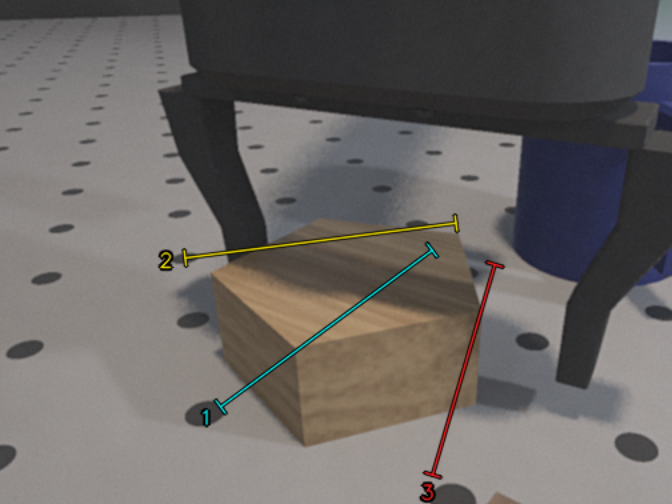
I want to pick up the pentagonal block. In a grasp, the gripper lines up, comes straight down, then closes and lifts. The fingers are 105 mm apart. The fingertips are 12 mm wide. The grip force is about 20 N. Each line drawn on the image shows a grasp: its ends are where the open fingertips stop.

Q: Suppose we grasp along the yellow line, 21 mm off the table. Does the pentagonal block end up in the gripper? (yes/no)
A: no
